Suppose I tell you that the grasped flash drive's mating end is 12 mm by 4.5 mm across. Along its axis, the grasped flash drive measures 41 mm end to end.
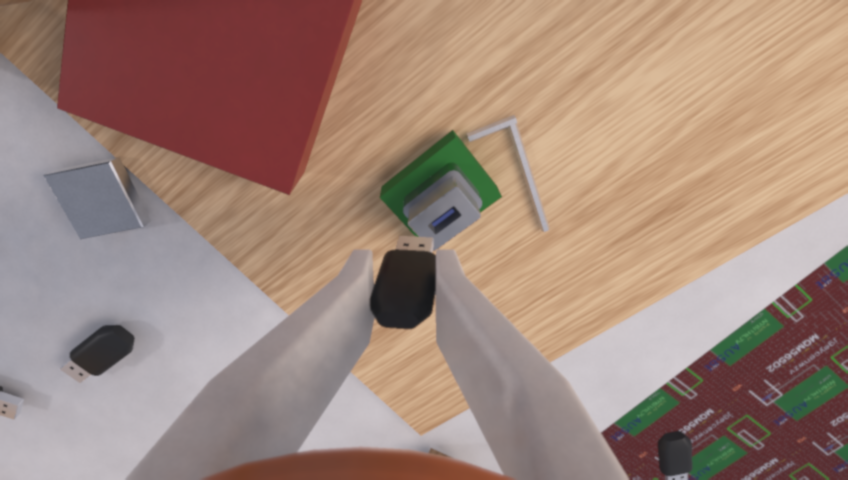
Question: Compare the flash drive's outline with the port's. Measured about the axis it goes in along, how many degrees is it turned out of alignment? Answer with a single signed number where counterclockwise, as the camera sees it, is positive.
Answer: -39 degrees
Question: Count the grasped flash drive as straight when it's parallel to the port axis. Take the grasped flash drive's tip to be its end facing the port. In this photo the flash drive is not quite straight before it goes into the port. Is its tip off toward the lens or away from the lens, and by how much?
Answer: Toward the lens, 5°
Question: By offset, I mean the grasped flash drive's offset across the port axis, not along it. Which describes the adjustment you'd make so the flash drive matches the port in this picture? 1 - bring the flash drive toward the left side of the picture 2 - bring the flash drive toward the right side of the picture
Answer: 2
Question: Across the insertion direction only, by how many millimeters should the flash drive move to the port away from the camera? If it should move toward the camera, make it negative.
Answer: -2.0 mm
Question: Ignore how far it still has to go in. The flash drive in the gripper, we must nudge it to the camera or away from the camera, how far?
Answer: To the camera, 2.0 mm.
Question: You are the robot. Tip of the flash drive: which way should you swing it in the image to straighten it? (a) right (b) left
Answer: b
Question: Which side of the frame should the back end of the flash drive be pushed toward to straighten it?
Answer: Right
